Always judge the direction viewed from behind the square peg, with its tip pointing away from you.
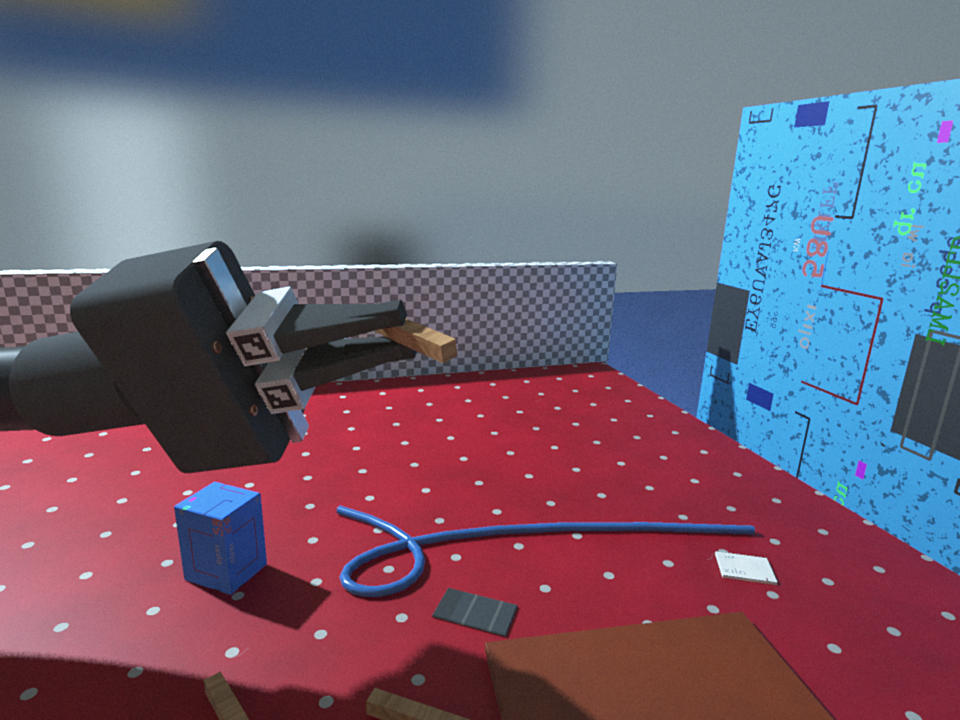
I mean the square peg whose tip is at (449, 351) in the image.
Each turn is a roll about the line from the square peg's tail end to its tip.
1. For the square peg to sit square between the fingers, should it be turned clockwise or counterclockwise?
Clockwise

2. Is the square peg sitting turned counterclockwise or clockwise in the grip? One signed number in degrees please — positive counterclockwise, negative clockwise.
+10
